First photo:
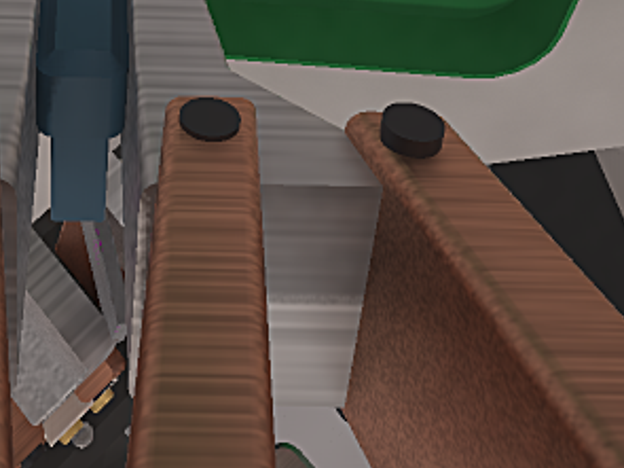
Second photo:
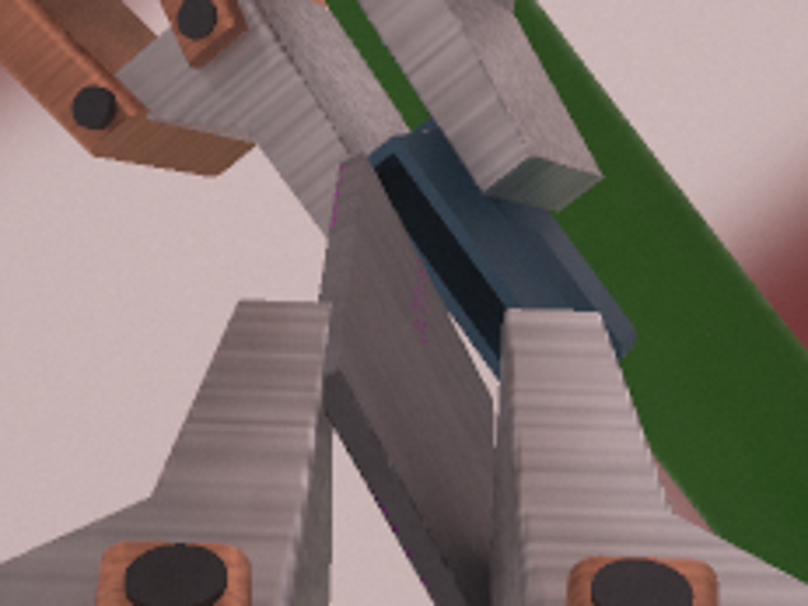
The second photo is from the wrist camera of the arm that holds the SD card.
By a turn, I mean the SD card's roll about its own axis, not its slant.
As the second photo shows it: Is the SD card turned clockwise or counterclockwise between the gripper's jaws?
counterclockwise
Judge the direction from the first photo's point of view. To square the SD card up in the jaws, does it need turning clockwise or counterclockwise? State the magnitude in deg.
counterclockwise, 27 degrees
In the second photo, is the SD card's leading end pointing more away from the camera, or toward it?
away
